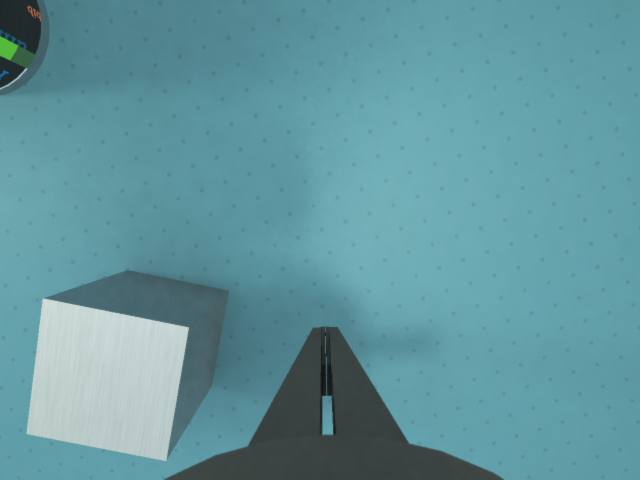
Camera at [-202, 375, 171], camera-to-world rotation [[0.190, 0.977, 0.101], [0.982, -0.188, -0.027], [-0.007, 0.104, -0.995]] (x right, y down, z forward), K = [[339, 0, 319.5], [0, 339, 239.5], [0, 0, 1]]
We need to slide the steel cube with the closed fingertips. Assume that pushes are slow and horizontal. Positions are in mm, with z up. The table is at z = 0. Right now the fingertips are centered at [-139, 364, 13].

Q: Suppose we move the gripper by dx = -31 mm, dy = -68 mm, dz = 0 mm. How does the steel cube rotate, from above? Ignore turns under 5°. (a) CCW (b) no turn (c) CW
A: a
